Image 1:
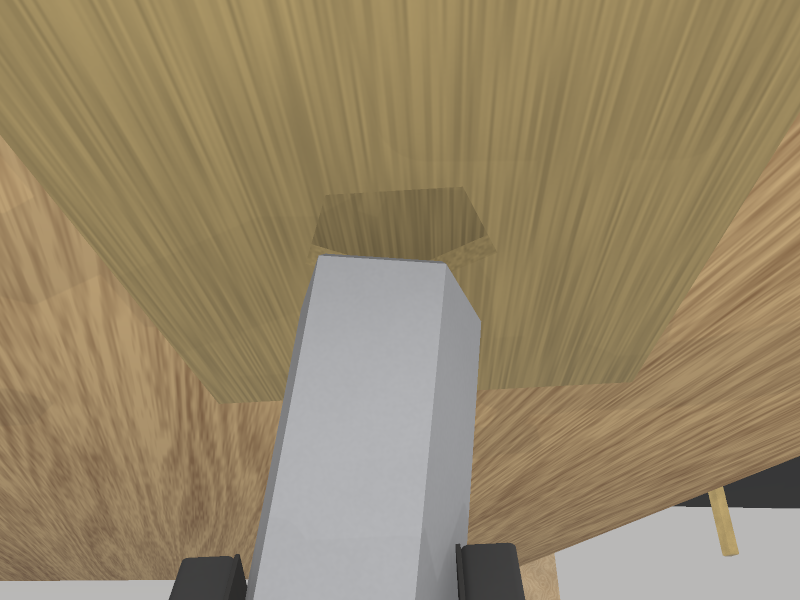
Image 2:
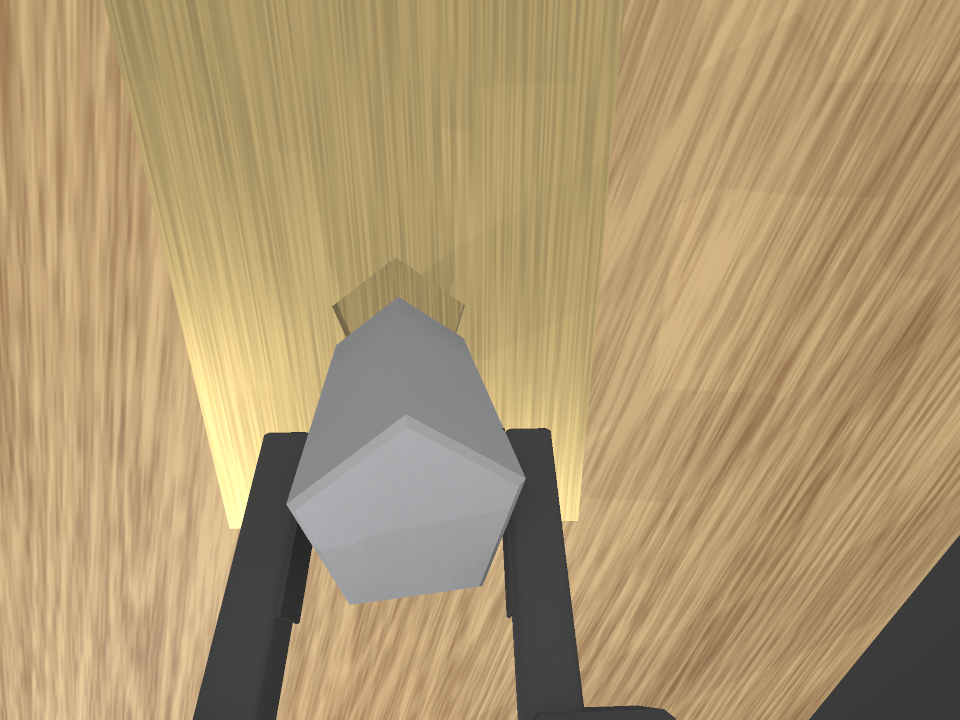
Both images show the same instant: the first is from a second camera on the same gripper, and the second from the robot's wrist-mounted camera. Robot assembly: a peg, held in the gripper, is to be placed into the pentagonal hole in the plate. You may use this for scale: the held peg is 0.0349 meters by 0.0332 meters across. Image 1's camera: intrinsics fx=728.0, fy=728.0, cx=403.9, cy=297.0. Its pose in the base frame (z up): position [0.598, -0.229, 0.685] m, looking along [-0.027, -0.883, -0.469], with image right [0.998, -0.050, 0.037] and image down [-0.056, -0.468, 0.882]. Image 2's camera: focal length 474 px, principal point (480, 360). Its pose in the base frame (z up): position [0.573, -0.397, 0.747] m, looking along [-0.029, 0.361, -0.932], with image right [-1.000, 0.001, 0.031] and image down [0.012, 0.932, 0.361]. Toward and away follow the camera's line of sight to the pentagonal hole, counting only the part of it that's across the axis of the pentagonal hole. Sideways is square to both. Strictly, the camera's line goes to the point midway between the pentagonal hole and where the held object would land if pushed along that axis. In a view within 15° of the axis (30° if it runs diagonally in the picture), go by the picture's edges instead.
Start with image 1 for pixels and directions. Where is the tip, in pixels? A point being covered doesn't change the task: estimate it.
(388, 295)
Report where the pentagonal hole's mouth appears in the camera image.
(399, 241)
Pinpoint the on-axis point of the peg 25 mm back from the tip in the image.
(371, 424)
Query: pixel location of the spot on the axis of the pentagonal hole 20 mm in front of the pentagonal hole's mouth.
(402, 331)
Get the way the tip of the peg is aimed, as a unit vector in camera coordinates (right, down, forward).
[0.11, -0.88, 0.47]
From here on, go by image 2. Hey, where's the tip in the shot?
(402, 359)
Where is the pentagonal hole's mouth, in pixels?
(400, 326)
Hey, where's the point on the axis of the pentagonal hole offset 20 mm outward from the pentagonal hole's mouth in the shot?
(390, 348)
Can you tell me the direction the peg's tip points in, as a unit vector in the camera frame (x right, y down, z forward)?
[-0.17, -0.36, 0.92]
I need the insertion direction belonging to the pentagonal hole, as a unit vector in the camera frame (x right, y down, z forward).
[-0.03, -0.36, 0.93]
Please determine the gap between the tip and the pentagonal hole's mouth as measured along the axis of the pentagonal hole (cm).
1.5
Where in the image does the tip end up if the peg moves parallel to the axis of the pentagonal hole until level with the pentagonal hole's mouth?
(408, 341)
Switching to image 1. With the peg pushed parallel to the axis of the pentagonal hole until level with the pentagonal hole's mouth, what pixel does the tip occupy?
(386, 228)
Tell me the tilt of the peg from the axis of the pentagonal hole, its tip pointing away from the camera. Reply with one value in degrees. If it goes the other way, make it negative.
0
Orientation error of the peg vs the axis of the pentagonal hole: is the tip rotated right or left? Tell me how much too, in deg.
8 degrees right
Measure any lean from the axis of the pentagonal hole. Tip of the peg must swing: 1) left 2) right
1
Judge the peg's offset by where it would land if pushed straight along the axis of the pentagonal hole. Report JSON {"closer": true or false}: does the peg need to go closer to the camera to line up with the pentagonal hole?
{"closer": false}
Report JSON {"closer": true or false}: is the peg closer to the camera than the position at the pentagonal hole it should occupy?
{"closer": true}
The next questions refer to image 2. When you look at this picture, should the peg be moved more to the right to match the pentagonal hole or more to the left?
left
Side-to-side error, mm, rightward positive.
4 mm
